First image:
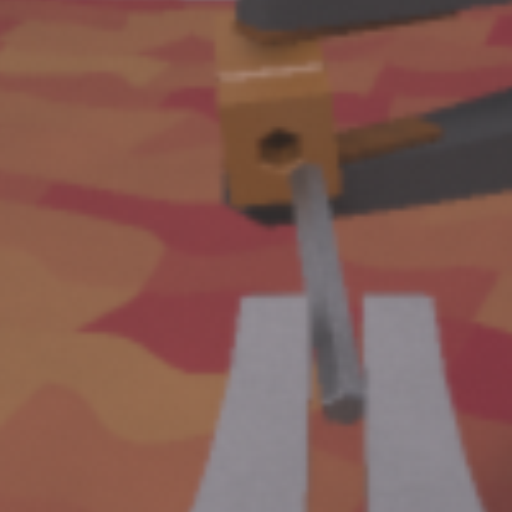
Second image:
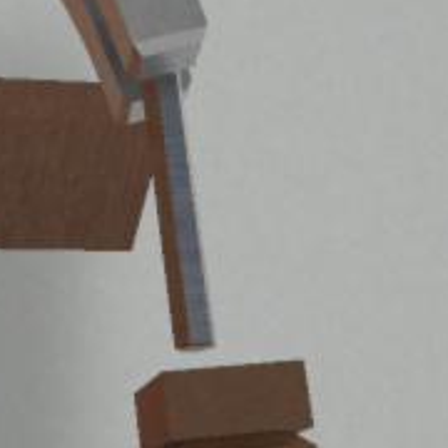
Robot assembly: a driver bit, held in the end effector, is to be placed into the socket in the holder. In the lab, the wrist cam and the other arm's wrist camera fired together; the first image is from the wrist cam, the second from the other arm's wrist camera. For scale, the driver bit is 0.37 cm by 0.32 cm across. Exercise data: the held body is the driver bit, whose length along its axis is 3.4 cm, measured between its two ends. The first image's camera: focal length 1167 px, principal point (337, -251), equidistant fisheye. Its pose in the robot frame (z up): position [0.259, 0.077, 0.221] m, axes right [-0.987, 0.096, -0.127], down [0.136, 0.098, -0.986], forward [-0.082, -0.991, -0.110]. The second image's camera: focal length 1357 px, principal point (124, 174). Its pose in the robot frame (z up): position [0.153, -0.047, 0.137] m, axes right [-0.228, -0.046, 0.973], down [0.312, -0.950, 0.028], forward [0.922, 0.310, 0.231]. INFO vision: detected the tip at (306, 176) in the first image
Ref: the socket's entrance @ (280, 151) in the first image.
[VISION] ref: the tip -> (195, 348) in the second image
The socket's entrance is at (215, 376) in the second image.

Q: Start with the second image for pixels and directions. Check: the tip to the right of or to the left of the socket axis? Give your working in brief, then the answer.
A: Tip at (195, 348), socket at (215, 376)
Gap along the axis ≈ 2.1 mm
Pushed straight in, it lands at (199, 374)
Its miss has a component of 16.0 px to the left
Scale that way ≈ 12.17 px/mm
Offset = 16.0 / 12.17 = 1.3 mm
So: left
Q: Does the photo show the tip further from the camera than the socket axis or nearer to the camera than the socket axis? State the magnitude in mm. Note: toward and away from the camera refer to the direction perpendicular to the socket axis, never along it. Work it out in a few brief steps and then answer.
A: The second image: tip at (195, 348), socket at (215, 376)
The first image: tip at (306, 176), socket at (280, 151)
Let g be the gap along the axis, d the offset away from the second image's camera, and s the offset to the right in the second image
s ≈ -1.3 mm
In the second image it looks 2.5 mm out along the axis: 0.99 g - 0.14 d = 2.5
In the first image it looks 2.2 mm across the axis (right is positive): -0.96 d + 0.27 s = 2.2
Solving: g = 2.1 mm, d = -2.7 mm
So: nearer, 2.7 mm
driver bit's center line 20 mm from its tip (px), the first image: (326, 296)
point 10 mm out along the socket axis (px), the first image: (287, 204)
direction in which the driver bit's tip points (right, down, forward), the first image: [-0.10, -0.17, 0.98]
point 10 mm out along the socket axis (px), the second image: (200, 260)
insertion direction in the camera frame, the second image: [0.11, 0.95, -0.29]
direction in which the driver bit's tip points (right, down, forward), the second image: [0.11, 0.95, -0.29]
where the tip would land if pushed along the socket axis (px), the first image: (304, 166)
